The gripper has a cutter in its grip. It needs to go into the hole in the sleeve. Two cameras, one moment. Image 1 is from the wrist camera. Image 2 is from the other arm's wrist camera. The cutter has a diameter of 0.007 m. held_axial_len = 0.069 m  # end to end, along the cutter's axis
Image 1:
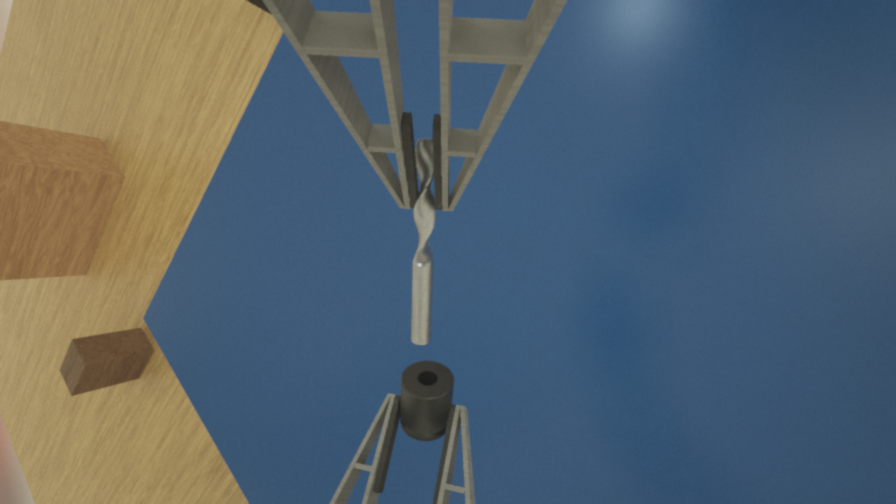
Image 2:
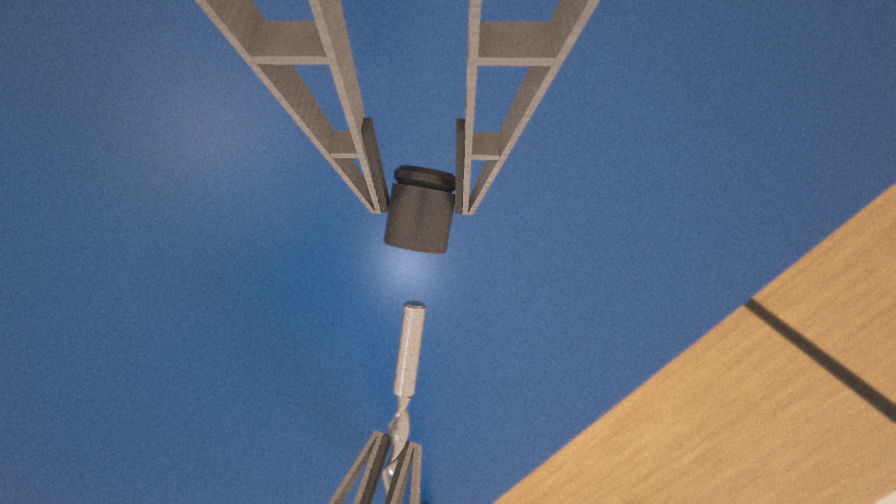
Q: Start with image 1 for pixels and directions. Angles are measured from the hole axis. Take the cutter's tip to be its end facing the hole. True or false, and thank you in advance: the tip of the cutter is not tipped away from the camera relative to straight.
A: True

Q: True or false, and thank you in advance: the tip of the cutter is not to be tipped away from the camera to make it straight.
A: False

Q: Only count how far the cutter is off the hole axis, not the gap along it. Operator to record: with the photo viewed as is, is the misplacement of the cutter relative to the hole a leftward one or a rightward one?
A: Leftward

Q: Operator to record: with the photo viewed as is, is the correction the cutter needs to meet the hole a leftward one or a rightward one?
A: Rightward

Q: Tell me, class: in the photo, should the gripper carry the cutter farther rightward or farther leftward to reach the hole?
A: It should carry it farther rightward.
